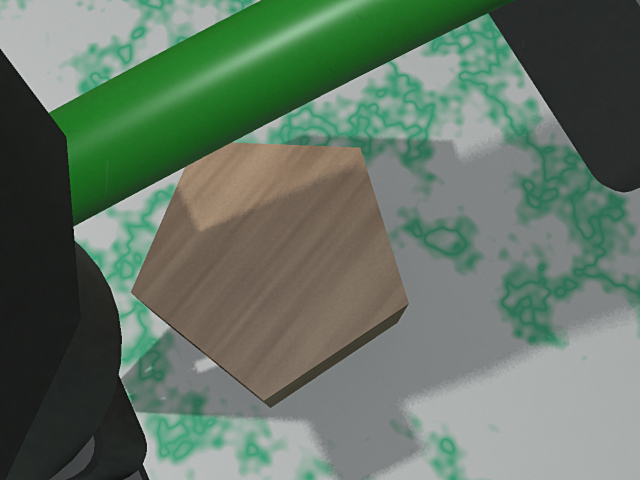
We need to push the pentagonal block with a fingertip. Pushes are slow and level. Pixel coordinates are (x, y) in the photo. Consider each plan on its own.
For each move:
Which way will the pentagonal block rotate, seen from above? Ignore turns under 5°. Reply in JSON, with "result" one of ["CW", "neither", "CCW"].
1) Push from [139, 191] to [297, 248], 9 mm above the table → {"result": "CW"}
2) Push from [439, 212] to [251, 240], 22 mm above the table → {"result": "CCW"}
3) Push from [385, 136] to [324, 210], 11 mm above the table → {"result": "neither"}
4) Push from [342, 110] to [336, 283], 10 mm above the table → {"result": "CW"}
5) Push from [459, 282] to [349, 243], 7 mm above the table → {"result": "CCW"}
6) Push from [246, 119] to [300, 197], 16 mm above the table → {"result": "CW"}
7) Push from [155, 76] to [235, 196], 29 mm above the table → {"result": "neither"}
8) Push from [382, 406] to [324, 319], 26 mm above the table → {"result": "neither"}
